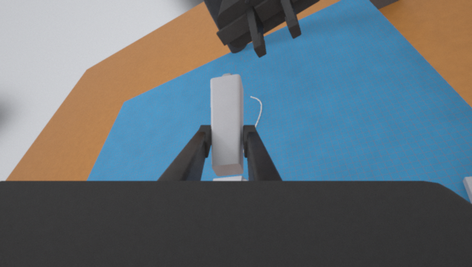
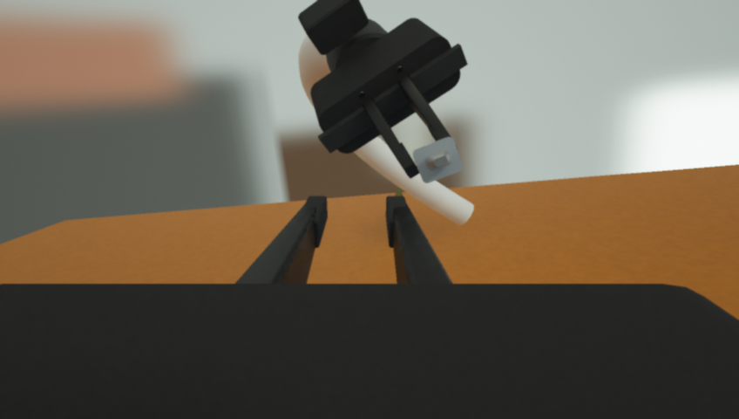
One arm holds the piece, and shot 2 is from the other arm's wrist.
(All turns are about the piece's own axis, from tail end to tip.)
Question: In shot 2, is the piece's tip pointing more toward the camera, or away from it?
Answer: toward
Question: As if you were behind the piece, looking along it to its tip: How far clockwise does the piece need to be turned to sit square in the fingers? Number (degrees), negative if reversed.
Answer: 10.8
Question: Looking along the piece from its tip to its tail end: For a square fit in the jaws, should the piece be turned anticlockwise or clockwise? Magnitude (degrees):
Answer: 10.8° anticlockwise
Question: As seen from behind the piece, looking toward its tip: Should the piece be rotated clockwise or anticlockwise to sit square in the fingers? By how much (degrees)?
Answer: 10.8° clockwise
